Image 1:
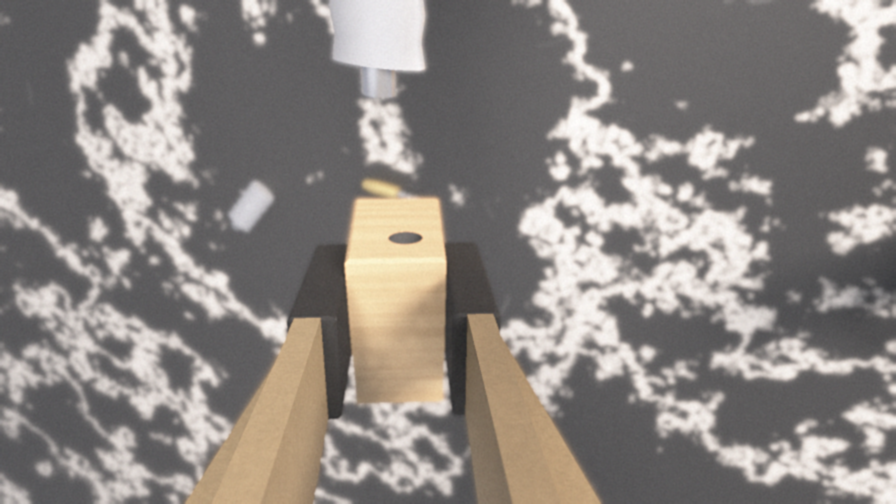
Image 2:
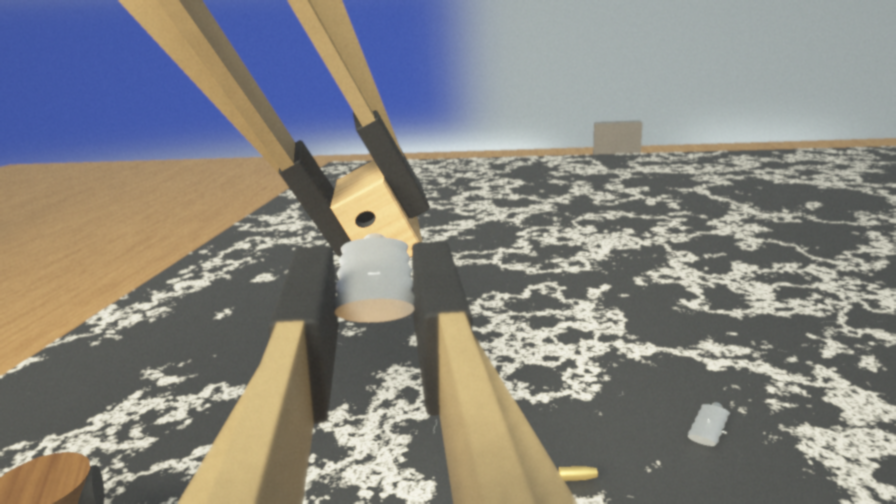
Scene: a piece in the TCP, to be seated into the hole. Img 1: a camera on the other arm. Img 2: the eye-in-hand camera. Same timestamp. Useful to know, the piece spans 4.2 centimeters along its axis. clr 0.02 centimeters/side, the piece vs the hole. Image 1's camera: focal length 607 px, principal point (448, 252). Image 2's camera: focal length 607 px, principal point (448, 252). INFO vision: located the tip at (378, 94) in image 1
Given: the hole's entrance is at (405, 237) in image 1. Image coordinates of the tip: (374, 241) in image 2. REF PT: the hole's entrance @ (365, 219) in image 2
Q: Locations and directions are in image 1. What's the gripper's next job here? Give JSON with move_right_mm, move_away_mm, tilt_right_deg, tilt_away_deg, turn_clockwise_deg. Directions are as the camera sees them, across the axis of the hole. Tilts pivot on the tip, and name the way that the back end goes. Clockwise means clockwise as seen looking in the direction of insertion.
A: {"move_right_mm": 4.1, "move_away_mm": 1.1, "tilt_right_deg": 0, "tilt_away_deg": 0, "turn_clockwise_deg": -27}
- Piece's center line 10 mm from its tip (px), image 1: (376, 33)
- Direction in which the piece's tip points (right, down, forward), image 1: [-0.02, 0.86, 0.50]
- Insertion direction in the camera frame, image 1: [-0.02, 0.86, 0.51]
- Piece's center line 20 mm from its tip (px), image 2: (374, 269)
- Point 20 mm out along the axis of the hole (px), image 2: (364, 240)
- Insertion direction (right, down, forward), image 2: [-0.11, -0.35, 0.93]
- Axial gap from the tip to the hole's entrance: 28.7 mm
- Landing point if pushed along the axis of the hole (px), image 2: (374, 210)
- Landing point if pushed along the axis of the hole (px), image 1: (384, 241)
